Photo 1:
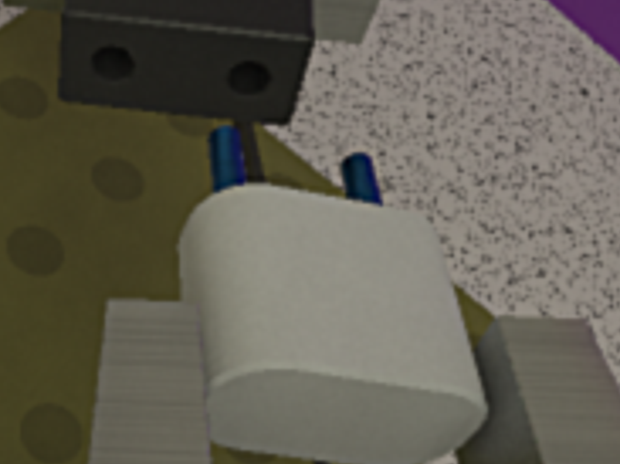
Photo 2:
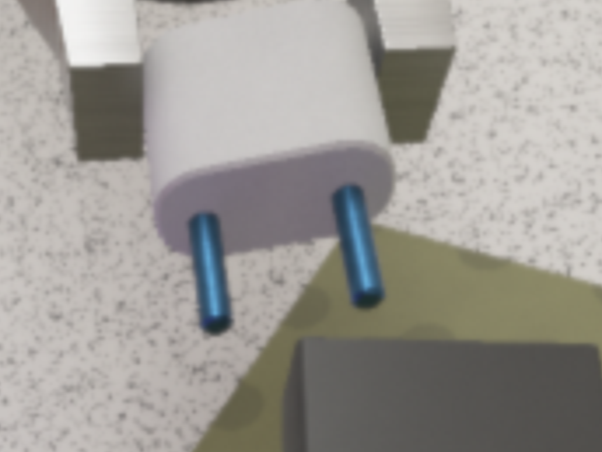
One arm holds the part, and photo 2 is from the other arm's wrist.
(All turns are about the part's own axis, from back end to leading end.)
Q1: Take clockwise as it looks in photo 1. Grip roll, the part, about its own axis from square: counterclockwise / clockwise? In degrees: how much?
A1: clockwise, 10 degrees
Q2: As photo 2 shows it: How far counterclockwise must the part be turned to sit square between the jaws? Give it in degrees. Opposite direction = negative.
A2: -10
